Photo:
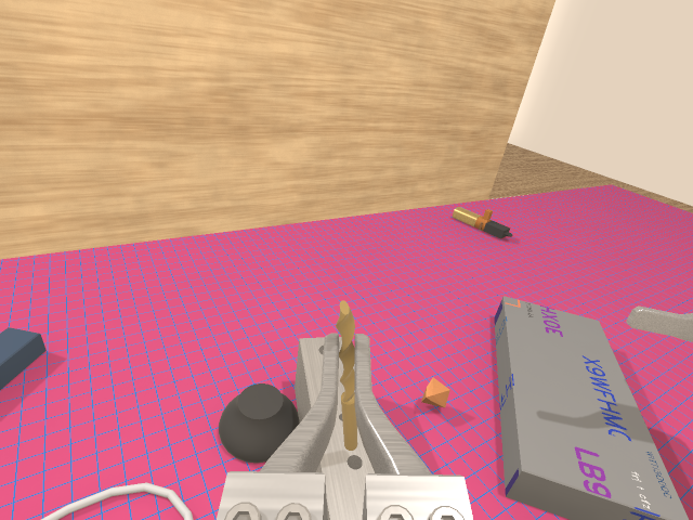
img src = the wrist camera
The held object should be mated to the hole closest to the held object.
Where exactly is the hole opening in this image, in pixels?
[354, 462]

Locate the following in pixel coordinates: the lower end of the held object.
[350, 444]

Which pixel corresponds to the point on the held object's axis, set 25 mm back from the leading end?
[349, 409]

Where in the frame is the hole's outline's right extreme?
[362, 464]

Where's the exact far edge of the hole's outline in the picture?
[356, 455]

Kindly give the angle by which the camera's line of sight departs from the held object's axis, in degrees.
24°

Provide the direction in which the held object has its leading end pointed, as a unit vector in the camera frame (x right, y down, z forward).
[0.03, 0.75, 0.67]

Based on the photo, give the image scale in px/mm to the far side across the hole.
2.5

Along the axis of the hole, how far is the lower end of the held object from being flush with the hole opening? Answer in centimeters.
0.8 cm

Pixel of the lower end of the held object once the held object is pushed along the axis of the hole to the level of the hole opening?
[348, 457]

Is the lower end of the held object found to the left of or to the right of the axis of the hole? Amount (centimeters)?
Left, 0.3 cm

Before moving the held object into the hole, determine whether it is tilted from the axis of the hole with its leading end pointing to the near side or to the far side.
Far side

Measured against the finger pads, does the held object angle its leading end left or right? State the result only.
Right

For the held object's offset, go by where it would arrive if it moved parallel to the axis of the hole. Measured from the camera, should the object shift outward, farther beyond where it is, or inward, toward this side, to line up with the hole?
Inward

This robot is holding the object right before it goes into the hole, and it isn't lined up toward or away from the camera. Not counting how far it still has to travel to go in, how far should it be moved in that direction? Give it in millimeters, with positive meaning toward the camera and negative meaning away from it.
+1 mm

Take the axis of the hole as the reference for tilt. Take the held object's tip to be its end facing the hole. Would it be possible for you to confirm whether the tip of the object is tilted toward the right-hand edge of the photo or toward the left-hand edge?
It is tilted toward the right-hand edge.
